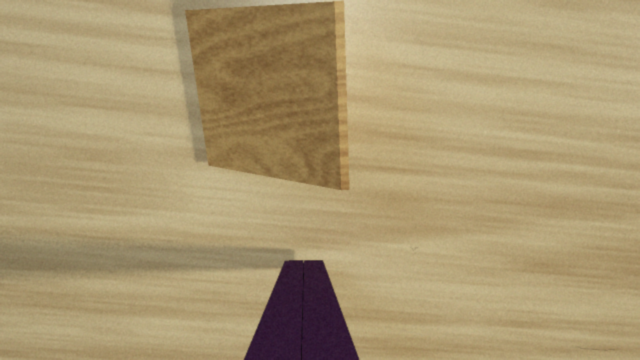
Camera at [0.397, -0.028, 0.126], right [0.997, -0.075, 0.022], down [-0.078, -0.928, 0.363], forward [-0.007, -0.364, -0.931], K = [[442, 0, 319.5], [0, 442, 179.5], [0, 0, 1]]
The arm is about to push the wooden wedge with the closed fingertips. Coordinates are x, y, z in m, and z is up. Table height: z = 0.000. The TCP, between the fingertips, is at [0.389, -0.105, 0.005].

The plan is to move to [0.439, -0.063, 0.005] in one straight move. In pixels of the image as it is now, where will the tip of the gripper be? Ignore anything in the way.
[466, 127]

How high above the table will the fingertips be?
0.005 m

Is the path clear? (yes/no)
yes

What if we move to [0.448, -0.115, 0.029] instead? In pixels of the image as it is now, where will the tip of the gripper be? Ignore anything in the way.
[517, 332]
